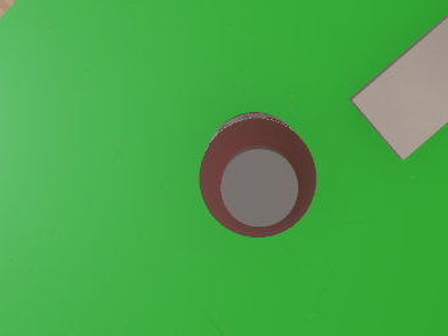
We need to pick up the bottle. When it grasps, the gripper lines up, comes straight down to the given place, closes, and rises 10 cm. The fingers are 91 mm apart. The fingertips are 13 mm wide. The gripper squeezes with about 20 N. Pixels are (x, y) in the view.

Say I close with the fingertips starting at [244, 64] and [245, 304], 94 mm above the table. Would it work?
Yes.
